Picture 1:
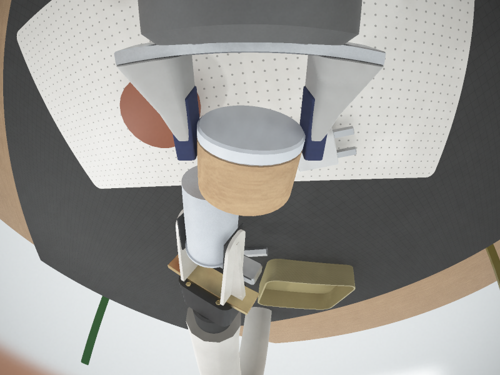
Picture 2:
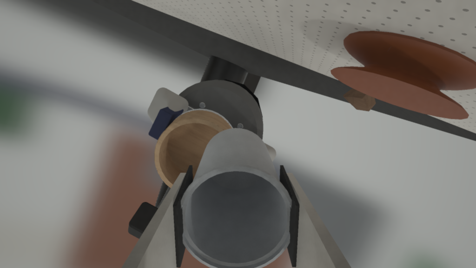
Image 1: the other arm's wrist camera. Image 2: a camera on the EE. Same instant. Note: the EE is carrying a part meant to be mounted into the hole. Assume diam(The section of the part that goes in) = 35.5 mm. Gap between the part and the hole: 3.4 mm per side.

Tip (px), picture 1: (211, 180)
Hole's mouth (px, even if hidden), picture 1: (245, 182)
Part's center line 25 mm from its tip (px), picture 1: (211, 210)
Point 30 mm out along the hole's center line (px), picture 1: (240, 221)
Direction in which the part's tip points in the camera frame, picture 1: [0.11, -0.77, -0.63]
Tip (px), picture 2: (236, 159)
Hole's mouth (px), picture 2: (195, 158)
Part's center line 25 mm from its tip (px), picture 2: (236, 178)
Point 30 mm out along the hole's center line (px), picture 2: (187, 178)
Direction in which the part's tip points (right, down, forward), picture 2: [-0.01, -0.25, 0.97]
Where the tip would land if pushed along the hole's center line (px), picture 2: (236, 153)
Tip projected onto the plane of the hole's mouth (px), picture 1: (211, 164)
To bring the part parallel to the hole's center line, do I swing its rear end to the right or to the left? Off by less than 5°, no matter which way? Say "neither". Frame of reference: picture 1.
neither
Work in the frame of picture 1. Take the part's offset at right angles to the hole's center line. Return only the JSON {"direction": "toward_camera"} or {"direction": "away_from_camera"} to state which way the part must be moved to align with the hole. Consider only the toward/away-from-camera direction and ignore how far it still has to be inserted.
{"direction": "toward_camera"}
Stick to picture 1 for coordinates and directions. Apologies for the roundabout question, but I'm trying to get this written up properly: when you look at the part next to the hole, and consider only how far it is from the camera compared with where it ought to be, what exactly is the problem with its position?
It's too far from the camera
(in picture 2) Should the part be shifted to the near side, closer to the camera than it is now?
No
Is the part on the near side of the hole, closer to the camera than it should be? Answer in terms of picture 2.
Yes
